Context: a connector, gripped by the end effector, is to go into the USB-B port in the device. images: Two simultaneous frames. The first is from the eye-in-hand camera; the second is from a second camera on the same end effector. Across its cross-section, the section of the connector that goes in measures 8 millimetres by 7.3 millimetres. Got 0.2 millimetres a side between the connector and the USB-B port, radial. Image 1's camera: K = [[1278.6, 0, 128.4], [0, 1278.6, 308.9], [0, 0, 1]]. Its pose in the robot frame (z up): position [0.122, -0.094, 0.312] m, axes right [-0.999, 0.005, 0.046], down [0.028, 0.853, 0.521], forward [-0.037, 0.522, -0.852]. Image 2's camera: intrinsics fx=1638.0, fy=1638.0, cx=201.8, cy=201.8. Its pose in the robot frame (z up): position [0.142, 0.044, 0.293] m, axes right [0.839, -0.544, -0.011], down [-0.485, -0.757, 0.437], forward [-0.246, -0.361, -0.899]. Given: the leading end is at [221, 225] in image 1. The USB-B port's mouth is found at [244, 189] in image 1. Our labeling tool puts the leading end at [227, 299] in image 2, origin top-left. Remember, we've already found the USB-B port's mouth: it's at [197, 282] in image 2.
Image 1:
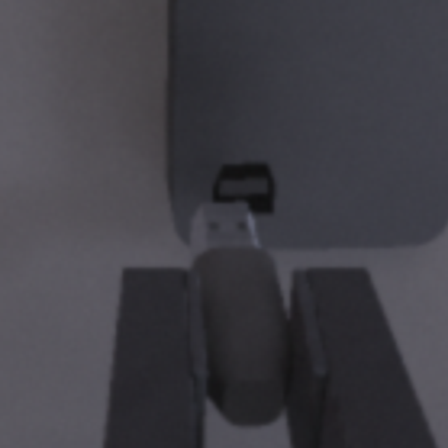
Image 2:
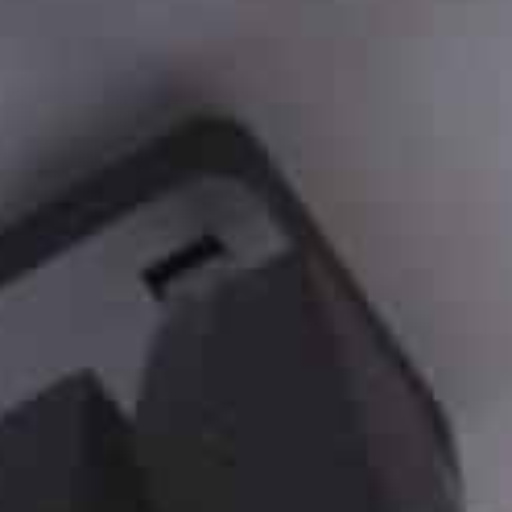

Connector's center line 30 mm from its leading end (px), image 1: [248, 375]
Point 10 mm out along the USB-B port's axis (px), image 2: [195, 336]
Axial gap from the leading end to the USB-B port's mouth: 0.84 cm
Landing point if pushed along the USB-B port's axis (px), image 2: [227, 255]
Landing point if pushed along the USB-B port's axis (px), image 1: [215, 196]

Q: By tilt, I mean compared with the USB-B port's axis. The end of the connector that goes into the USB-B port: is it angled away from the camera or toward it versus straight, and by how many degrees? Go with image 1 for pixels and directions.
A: Toward the camera, 6°

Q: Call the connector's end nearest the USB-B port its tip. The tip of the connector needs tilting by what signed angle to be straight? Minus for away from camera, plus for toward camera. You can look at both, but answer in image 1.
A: -6°

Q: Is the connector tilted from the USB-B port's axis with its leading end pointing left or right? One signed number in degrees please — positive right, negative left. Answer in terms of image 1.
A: 2

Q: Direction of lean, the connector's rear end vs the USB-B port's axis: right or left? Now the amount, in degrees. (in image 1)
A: Left, 2°

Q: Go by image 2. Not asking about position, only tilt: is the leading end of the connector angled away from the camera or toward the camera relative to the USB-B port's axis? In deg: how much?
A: Away, 5°

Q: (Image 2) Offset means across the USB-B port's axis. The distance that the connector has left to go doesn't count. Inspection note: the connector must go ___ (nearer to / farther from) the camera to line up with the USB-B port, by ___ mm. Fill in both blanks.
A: Farther from, 2.9 mm

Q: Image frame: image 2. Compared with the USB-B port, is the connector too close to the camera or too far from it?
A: Too close
